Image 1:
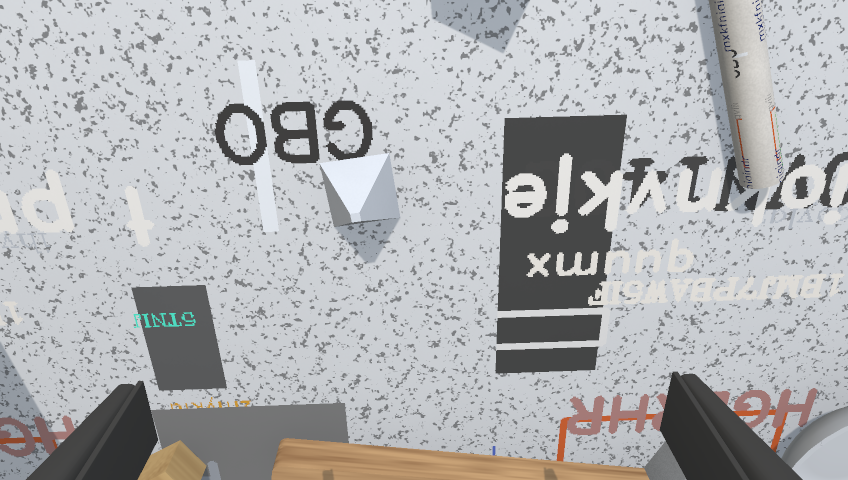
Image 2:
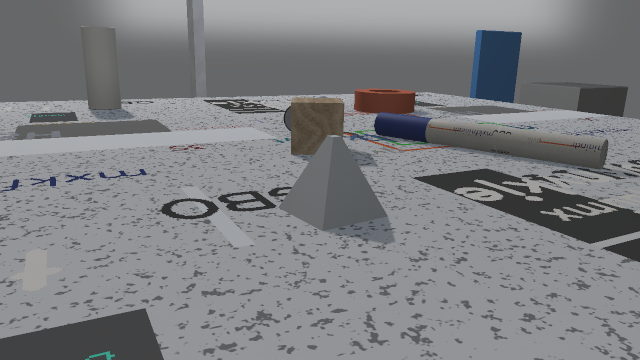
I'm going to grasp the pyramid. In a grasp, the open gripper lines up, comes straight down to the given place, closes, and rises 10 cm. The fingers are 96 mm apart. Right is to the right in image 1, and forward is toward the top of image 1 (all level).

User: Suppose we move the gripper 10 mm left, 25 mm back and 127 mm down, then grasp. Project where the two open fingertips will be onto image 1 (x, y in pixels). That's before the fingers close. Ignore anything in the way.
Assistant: (264, 240) and (504, 237)

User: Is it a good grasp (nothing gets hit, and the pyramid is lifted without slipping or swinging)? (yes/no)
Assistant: no

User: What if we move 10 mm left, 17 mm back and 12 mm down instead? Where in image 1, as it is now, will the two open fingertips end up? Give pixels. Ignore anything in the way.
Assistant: (142, 434) and (586, 425)

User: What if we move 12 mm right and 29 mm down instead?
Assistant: (254, 322) and (667, 316)

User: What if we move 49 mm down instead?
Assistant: (224, 280) and (591, 275)
